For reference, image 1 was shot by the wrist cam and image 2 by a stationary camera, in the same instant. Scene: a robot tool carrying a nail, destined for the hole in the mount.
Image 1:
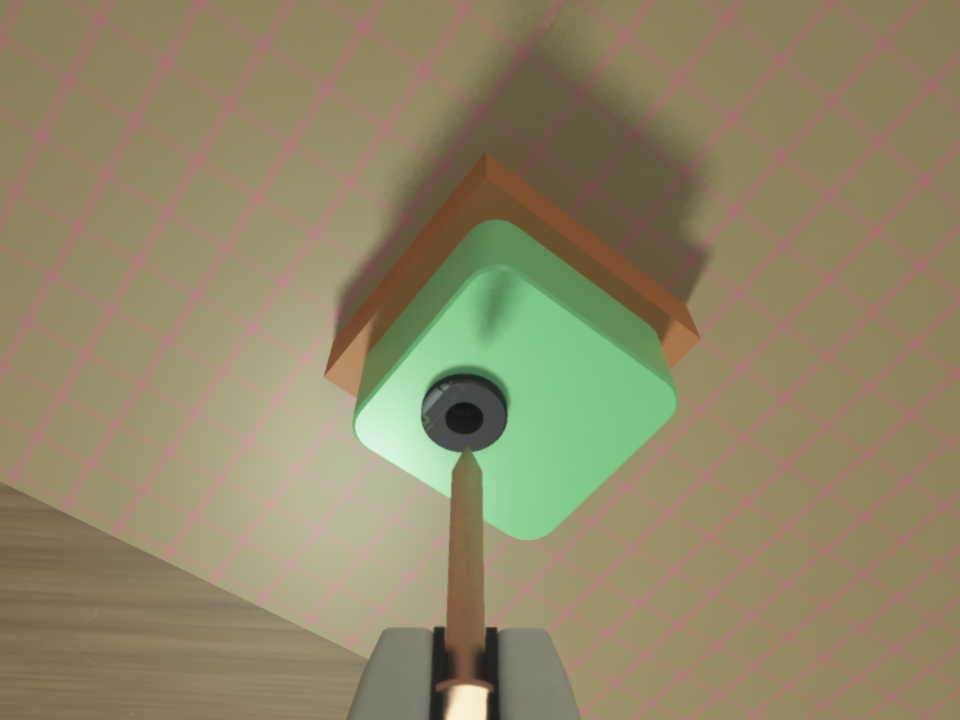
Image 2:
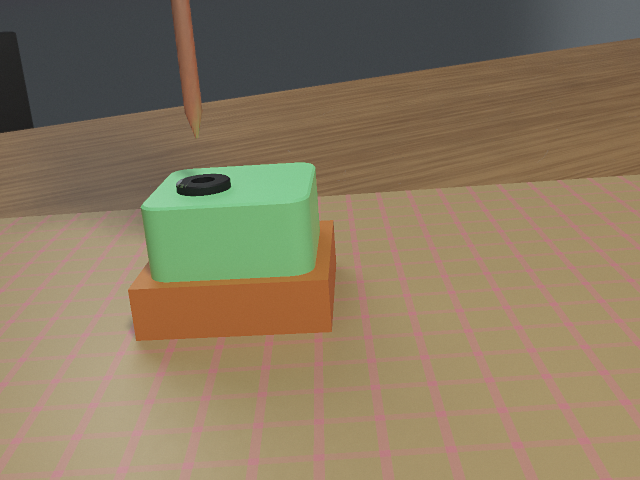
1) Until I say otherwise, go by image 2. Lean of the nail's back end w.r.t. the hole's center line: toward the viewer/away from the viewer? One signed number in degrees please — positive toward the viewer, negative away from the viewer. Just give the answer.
0

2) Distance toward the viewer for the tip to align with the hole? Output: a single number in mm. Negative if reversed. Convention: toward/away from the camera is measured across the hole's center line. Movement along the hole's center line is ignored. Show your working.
Image 2: tip at (196, 138), hole at (202, 180)
Image 1: tip at (467, 447), hole at (464, 418)
Let g be the gap along the axis, d the offset away from image 2's camera, and s the offset to the right in image 2
s ≈ -0.3 mm
In image 2 it looks 11.7 mm out along the axis: 0.97 g + 0.23 d = 11.7
In image 1 it looks 4.7 mm out along the axis: 0.55 g - 0.76 d + 0.35 s = 4.7
Solving: g = 11.6 mm, d = 2.1 mm
Answer: 2.1
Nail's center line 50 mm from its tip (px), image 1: (464, 692)
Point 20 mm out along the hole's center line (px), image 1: (463, 488)
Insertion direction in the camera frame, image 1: [-0.01, -0.49, 0.87]
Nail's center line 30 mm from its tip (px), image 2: (183, 26)
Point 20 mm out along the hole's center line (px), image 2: (194, 108)
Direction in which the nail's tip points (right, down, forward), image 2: [0.07, 0.95, 0.32]
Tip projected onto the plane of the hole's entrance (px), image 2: (201, 178)
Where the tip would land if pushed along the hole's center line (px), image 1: (467, 409)
